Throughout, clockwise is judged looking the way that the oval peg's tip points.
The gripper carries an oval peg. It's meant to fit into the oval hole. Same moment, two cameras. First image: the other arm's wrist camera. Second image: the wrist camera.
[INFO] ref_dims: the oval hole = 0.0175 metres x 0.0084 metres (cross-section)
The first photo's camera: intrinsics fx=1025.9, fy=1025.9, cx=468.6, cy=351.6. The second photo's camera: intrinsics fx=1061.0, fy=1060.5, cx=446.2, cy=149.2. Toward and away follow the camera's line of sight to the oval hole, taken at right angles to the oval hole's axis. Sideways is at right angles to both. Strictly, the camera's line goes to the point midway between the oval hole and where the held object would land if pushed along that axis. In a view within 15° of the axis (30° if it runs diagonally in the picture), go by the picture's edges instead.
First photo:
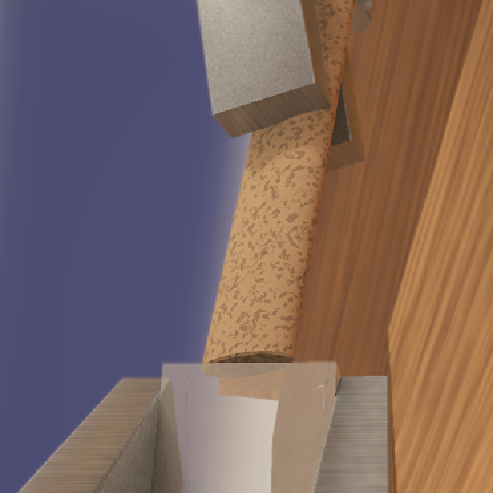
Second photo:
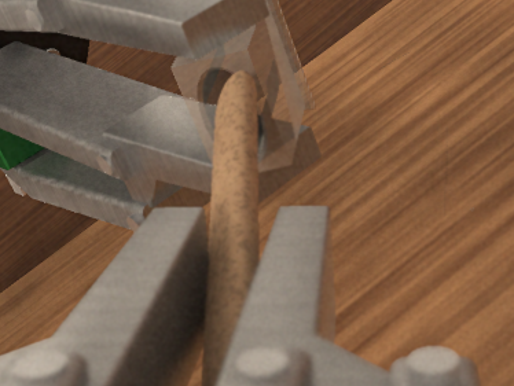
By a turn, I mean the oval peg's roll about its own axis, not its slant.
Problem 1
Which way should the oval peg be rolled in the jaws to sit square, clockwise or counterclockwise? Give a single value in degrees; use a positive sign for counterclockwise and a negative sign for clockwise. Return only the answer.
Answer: 15
